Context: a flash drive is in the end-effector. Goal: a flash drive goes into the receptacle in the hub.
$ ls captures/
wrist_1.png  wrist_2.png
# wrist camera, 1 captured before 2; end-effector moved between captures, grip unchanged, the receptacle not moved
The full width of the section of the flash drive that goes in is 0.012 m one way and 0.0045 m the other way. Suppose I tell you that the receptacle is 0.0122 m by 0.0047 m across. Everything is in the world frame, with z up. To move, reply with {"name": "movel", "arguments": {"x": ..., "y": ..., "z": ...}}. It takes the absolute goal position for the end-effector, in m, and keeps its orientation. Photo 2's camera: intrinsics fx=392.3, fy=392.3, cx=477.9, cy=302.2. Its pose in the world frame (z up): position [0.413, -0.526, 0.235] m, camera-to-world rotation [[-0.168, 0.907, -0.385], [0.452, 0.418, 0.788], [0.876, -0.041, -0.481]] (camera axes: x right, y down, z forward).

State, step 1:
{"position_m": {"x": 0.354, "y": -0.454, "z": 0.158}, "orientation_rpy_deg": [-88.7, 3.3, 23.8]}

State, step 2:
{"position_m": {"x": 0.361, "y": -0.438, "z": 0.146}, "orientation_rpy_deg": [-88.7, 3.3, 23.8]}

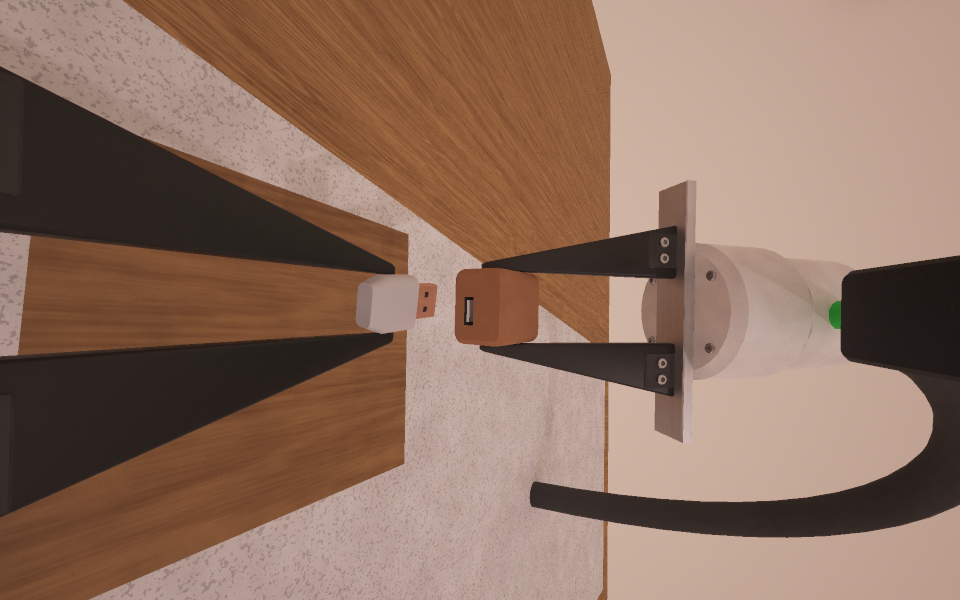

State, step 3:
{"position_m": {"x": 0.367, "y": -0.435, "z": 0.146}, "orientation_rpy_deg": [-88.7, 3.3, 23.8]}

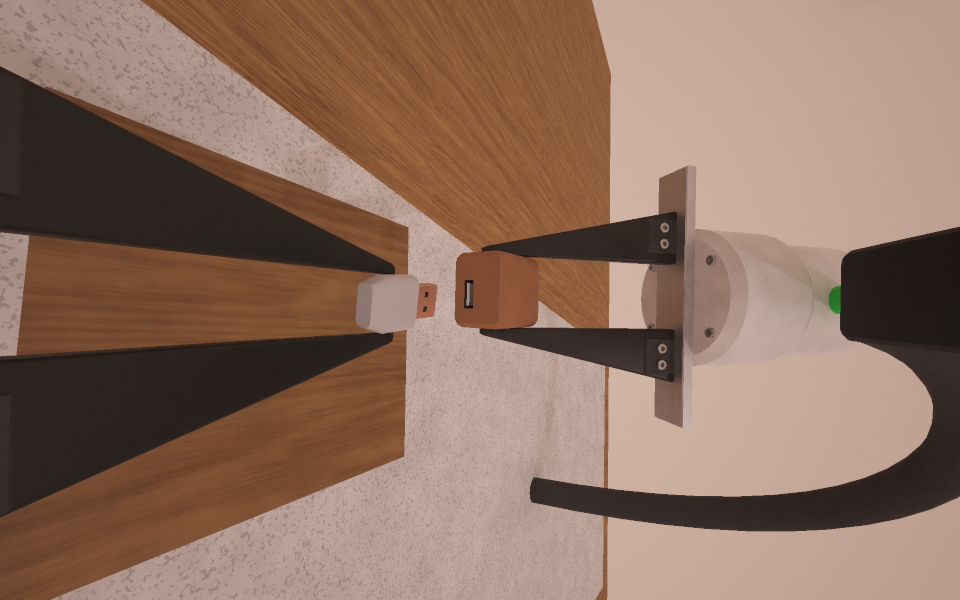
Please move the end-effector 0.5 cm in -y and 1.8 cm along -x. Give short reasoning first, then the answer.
Now at {"x": 0.367, "y": -0.435, "z": 0.146}
Move by {"x": -0.018, "y": -0.005, "z": 0.000}
x: 0.367 - 0.018 = 0.349
y: -0.435 - 0.005 = -0.440
z: 0.146 + 0.000 = 0.146
So: {"name": "movel", "arguments": {"x": 0.349, "y": -0.440, "z": 0.146}}
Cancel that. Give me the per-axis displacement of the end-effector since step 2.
{"x": 0.006, "y": 0.003, "z": 0.000}
